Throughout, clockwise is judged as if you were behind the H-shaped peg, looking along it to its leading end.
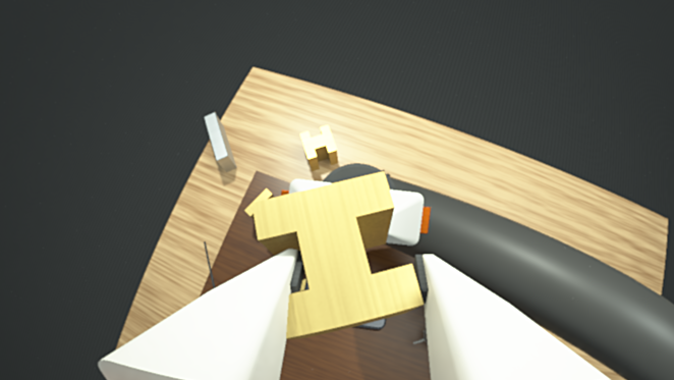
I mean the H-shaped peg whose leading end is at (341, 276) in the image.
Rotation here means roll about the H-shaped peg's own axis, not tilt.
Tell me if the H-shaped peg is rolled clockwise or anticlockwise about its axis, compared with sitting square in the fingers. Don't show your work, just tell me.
anticlockwise
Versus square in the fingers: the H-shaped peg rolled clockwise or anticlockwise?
anticlockwise
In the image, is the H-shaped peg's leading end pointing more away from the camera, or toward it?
away
